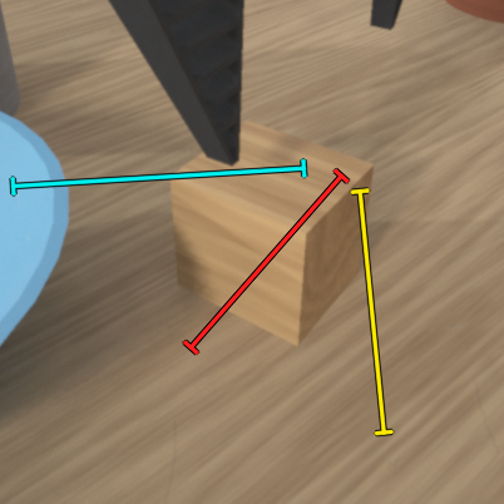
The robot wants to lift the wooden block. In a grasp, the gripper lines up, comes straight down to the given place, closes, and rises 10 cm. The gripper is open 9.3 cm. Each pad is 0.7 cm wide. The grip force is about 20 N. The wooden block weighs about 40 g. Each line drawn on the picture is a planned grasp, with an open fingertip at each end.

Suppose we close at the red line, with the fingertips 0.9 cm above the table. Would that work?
Yes.
